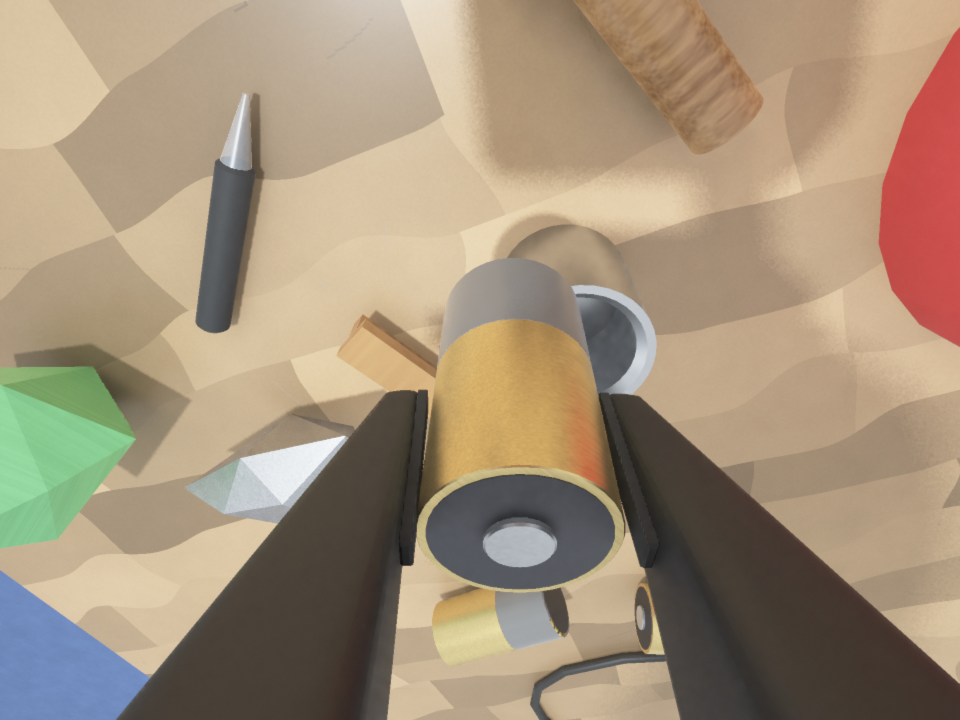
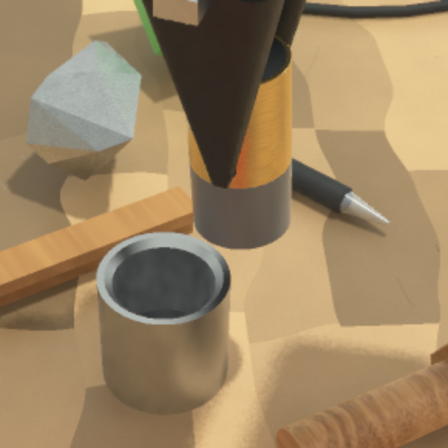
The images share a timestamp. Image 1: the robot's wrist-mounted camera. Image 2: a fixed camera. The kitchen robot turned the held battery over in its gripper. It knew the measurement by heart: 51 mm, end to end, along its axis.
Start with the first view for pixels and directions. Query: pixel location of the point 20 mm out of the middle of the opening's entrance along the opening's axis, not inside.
[588, 411]
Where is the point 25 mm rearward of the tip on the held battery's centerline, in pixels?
[514, 403]
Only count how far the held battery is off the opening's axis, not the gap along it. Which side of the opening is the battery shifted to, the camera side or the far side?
The camera side, 19 mm.
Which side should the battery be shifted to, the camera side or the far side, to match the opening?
The far side, 19 mm.
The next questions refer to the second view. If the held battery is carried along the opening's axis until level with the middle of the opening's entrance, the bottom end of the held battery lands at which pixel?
[240, 252]
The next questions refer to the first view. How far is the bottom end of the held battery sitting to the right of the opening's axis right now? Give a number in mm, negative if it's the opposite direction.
-12
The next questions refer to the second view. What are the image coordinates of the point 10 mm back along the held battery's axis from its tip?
[241, 188]
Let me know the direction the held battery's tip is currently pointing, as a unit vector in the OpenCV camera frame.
[0.01, 0.68, 0.73]
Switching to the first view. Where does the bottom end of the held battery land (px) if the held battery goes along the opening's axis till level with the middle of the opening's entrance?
[510, 288]
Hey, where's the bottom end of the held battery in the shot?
[511, 317]
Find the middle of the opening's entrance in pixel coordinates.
[576, 355]
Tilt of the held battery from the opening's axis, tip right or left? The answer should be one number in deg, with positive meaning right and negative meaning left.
0
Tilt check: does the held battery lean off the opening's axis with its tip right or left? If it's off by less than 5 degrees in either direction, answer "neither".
neither
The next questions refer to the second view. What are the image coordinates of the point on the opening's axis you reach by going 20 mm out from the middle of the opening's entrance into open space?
[162, 219]
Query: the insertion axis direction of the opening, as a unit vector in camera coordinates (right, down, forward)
[-0.05, 0.67, 0.74]
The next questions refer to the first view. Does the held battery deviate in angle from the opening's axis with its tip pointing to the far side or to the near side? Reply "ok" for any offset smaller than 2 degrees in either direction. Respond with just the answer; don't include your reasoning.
Near side
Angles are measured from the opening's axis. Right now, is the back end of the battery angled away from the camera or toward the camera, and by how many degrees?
Away from the camera, 3 degrees
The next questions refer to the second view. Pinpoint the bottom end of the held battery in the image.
[242, 218]
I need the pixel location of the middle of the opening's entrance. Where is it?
[163, 276]
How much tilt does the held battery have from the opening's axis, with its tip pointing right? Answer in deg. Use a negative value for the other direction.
+3
